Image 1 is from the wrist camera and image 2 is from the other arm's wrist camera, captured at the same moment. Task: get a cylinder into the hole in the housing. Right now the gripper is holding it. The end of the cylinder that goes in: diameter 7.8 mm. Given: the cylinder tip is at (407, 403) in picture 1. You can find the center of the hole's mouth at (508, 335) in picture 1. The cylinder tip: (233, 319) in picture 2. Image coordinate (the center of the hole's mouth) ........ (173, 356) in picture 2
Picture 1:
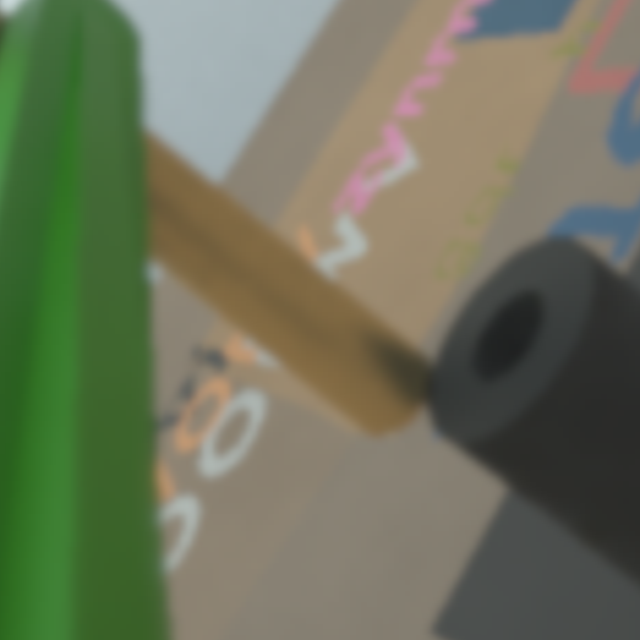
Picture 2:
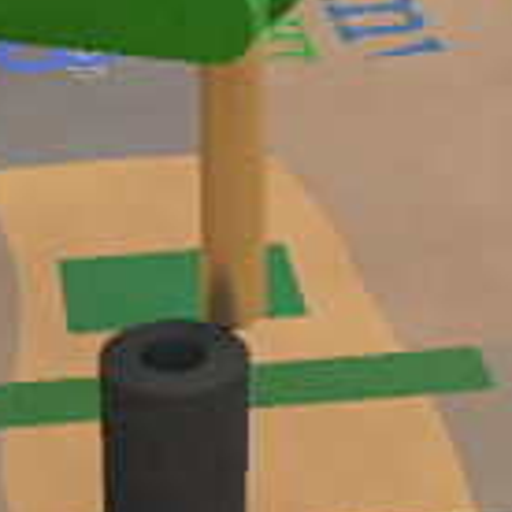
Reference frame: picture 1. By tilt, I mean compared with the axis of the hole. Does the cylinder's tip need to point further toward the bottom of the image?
No
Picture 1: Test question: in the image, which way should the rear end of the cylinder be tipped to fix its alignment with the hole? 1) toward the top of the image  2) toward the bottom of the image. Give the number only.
2
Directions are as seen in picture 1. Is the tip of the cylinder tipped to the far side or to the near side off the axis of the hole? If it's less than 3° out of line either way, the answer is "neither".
neither
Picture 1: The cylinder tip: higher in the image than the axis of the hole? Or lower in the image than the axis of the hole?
Lower
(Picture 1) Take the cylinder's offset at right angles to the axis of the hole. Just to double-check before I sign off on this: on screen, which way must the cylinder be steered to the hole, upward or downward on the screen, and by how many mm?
Upward, 8.8 mm
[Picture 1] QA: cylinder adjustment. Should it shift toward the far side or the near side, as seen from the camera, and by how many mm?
Near side, 6.7 mm
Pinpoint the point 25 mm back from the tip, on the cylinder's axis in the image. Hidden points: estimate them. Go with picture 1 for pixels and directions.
(171, 212)
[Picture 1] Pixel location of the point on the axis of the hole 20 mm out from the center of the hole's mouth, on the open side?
(309, 181)
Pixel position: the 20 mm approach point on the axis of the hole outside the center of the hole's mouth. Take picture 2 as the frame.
(172, 198)
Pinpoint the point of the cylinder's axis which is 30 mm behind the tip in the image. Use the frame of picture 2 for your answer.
(232, 82)
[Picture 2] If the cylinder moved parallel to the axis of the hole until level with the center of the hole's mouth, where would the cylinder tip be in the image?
(233, 321)
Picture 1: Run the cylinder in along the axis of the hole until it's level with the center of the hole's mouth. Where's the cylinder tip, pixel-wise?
(409, 405)
